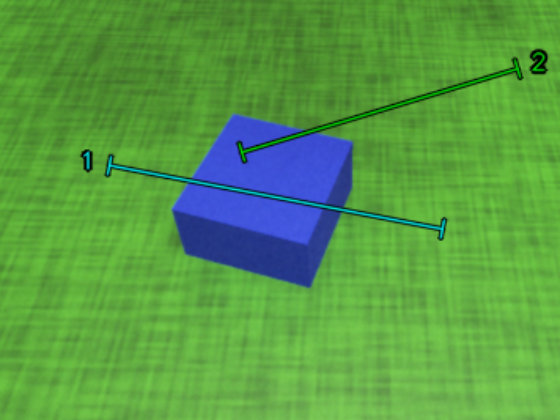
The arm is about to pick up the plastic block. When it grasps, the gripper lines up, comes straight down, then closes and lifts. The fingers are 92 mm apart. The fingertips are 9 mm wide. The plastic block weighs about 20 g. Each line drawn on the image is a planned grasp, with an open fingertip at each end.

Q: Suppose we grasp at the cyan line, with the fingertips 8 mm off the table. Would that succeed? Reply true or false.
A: true
